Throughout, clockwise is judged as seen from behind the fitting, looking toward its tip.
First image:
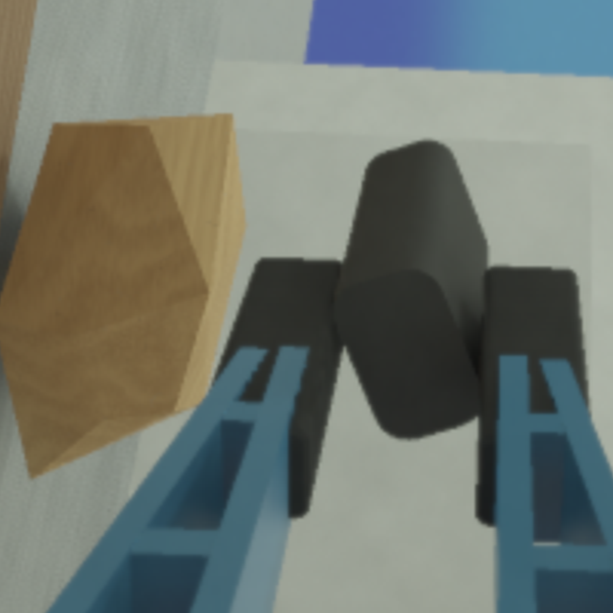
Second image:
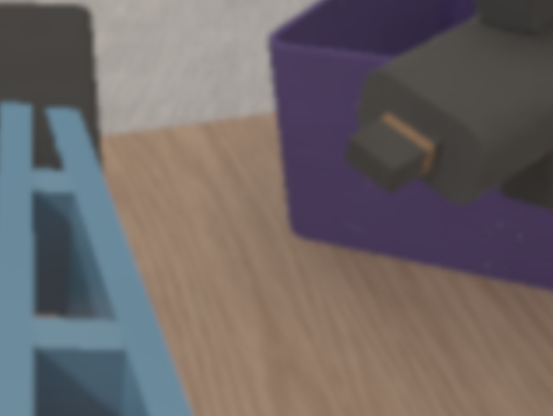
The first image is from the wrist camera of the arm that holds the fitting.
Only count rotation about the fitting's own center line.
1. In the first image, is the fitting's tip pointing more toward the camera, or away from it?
Away
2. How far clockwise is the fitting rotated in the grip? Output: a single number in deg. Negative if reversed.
-21
